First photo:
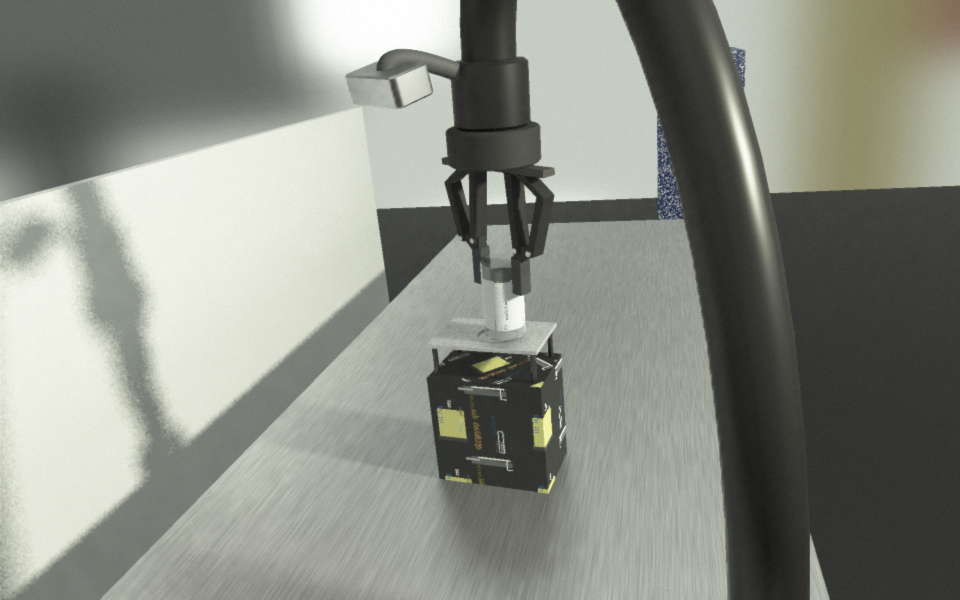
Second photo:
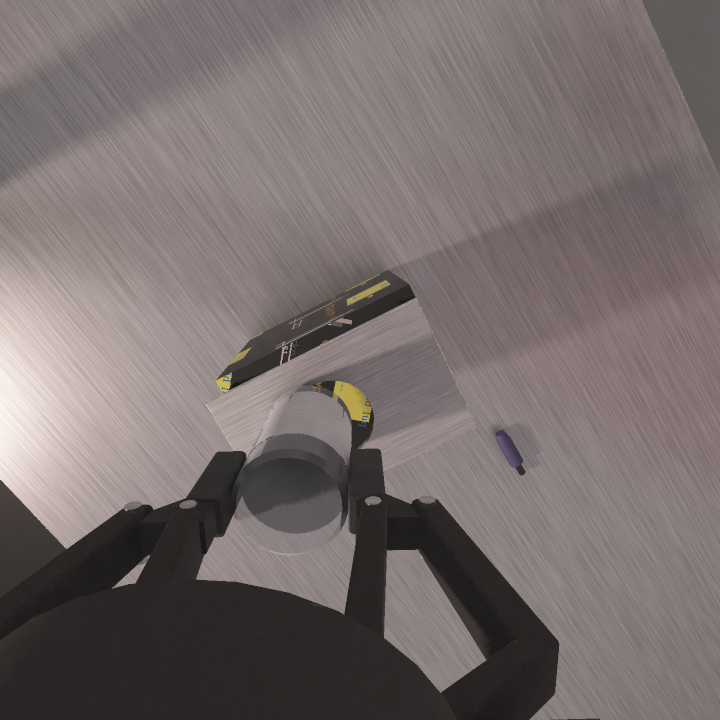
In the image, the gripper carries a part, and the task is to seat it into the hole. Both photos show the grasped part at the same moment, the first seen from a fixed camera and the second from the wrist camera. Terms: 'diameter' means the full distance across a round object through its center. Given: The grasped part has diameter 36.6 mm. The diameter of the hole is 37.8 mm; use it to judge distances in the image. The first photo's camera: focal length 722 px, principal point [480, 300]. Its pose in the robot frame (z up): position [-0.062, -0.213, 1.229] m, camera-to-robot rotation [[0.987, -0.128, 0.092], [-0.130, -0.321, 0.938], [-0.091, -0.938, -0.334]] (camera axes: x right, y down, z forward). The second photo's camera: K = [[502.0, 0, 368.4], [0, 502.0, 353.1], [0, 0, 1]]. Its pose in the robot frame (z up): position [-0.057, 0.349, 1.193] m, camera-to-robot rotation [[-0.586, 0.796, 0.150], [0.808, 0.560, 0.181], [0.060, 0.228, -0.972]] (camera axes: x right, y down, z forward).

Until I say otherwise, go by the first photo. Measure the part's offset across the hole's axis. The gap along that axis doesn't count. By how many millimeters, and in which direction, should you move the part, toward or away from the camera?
6.9 mm away from the camera
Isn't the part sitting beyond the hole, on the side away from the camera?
No
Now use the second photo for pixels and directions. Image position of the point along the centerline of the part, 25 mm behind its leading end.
[304, 446]
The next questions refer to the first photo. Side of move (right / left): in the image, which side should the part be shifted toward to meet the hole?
Left
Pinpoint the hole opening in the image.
[498, 333]
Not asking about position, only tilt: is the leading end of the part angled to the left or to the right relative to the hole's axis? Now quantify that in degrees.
left, 1°
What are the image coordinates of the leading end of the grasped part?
[505, 333]
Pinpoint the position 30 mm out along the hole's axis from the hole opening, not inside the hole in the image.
[495, 303]
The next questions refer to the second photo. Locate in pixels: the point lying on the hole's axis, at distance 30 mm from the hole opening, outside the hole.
[331, 448]
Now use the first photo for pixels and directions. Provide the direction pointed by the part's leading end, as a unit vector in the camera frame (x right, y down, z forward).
[0.07, 0.93, 0.36]
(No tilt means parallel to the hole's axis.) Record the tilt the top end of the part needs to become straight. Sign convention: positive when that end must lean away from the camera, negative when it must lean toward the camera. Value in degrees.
2°
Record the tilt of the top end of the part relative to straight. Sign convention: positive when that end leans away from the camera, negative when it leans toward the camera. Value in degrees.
-2°
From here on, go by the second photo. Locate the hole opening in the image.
[332, 420]
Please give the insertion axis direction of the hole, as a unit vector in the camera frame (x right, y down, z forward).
[-0.06, -0.23, 0.97]
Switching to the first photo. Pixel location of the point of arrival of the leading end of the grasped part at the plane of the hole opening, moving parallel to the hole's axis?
[505, 336]
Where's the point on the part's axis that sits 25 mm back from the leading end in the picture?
[503, 307]
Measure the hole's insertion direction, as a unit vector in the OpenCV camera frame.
[0.09, 0.94, 0.33]
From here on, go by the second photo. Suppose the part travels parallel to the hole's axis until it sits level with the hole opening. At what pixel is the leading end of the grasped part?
[311, 421]
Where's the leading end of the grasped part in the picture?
[310, 423]
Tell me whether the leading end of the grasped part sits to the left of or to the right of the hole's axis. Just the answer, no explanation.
left
